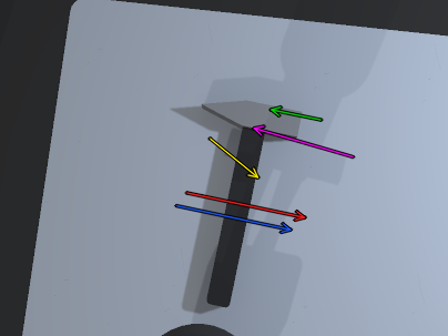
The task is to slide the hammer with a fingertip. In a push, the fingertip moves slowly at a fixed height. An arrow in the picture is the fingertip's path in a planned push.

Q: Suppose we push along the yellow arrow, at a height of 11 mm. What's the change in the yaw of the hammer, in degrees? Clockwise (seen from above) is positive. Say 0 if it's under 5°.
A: -31
